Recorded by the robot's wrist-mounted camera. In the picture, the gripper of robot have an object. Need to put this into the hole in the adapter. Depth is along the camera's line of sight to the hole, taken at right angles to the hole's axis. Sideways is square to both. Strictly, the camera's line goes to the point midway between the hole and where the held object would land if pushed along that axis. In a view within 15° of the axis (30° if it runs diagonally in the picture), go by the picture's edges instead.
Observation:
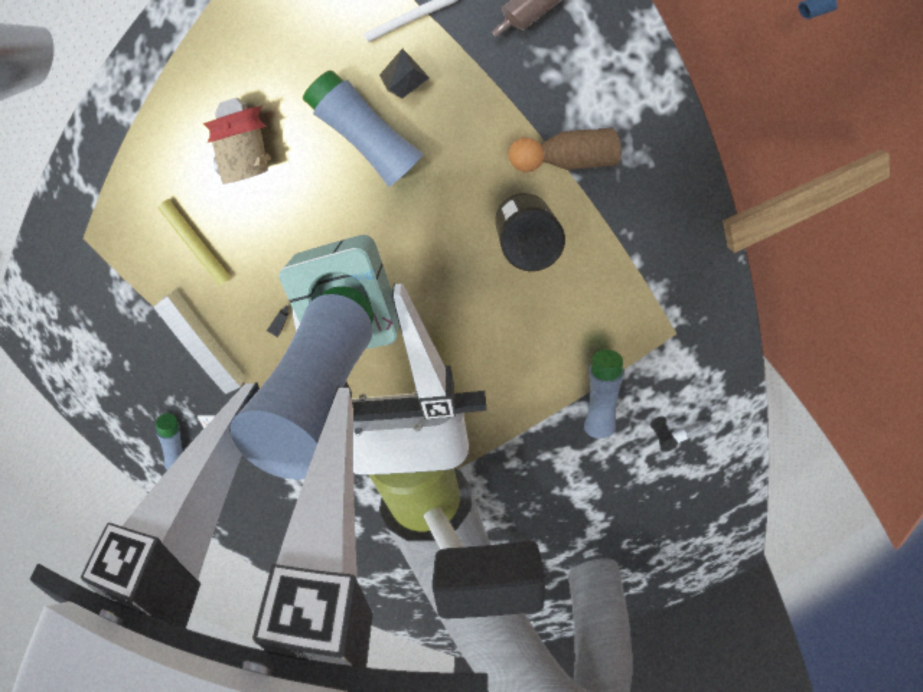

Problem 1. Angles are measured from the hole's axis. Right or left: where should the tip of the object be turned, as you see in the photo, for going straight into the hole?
left
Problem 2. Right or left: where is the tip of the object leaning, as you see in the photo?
right
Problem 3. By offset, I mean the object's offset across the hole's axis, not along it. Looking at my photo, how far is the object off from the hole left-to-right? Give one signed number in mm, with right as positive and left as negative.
+4.4 mm
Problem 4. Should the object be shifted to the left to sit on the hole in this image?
Yes
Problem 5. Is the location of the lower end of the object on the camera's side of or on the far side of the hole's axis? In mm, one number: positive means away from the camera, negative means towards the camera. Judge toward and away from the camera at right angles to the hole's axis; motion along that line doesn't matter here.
2.4
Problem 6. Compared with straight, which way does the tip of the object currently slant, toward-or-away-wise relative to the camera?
Toward the camera
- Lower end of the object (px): (345, 311)
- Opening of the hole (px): (338, 300)
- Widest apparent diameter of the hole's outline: 59 px
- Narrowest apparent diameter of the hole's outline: 51 px
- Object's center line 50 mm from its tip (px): (303, 390)
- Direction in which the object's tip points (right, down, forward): [0.07, -0.55, 0.83]
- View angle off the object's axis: 35°
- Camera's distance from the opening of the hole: 17.5 cm
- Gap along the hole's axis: 1.0 mm
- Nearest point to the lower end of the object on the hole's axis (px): (338, 302)
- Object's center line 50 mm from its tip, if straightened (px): (311, 391)
